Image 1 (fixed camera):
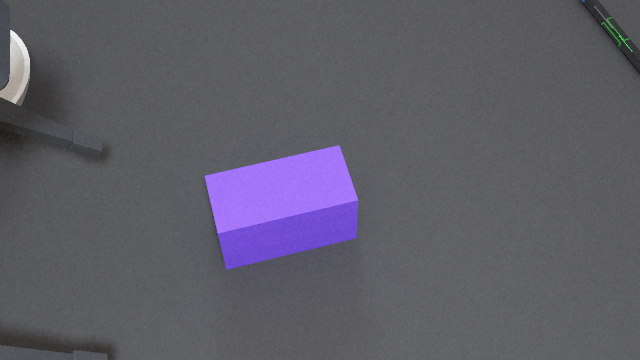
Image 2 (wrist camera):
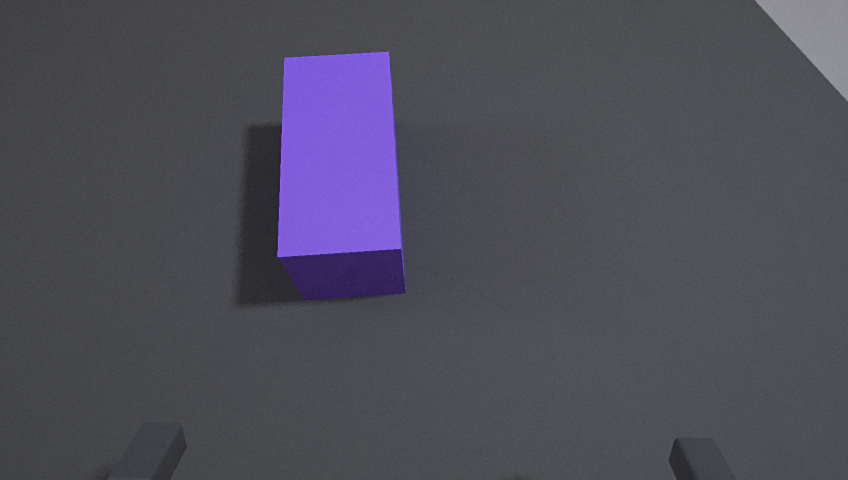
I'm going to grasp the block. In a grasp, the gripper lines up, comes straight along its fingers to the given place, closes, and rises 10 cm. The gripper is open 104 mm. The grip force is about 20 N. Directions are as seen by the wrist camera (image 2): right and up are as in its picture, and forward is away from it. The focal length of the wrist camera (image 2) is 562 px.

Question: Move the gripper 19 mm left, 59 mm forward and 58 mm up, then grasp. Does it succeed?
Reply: Yes.

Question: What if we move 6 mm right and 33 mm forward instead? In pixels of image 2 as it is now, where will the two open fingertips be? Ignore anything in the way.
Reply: (260, 392) and (640, 403)

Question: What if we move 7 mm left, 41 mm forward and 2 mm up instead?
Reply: (222, 376) and (583, 386)

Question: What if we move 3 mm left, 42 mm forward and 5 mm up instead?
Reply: (236, 368) and (595, 378)

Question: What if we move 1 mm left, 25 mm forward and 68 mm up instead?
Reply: (221, 140) and (622, 149)
